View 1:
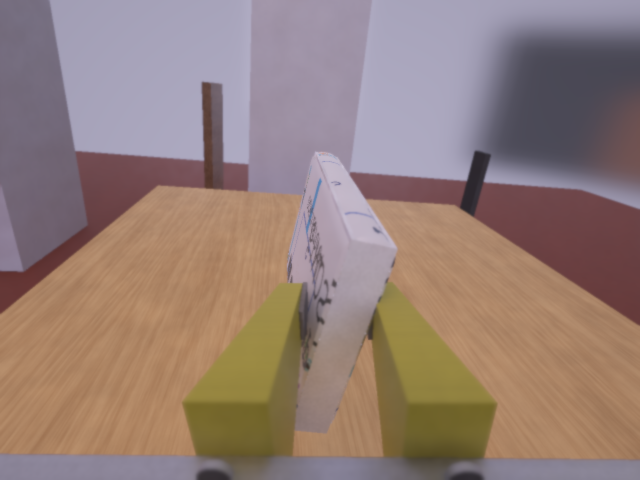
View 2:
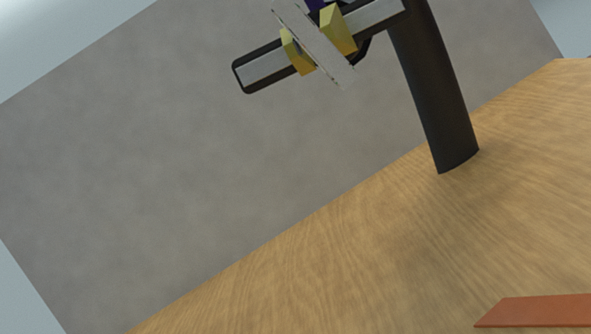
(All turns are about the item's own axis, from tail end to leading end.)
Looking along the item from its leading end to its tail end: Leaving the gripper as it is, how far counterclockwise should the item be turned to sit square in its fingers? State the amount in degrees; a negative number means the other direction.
-16.4
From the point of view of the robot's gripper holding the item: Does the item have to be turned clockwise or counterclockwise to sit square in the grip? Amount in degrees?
Counterclockwise, 16.4 deg
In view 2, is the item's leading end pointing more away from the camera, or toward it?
Toward
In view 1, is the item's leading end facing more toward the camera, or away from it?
Away
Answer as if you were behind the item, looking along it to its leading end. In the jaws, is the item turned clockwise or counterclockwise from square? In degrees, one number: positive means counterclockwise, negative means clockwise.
-16.4
